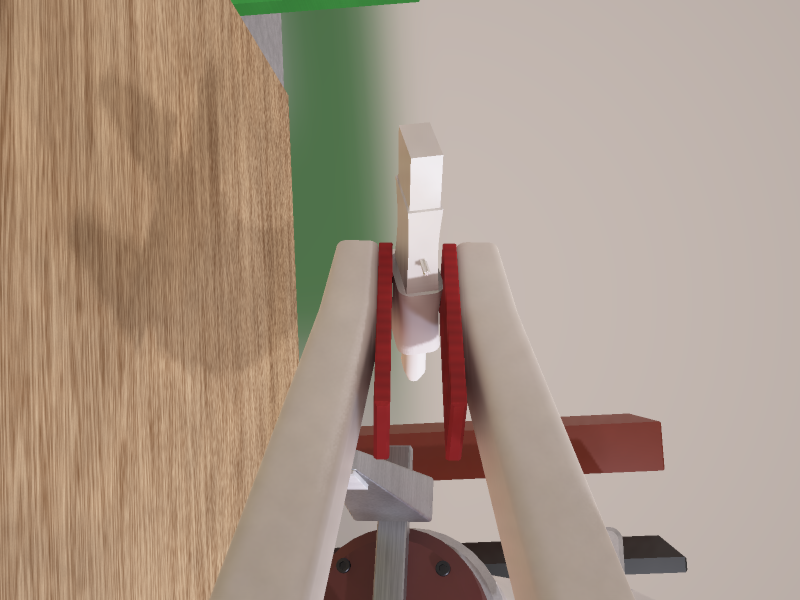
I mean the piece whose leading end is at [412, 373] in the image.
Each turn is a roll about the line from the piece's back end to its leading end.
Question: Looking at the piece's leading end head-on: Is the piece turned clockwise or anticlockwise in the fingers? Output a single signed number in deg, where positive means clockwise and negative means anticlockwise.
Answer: 12
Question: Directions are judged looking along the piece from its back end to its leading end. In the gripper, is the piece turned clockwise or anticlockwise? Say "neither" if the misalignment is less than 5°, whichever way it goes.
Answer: anticlockwise
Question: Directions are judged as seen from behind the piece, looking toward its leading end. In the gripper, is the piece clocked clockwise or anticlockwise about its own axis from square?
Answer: anticlockwise
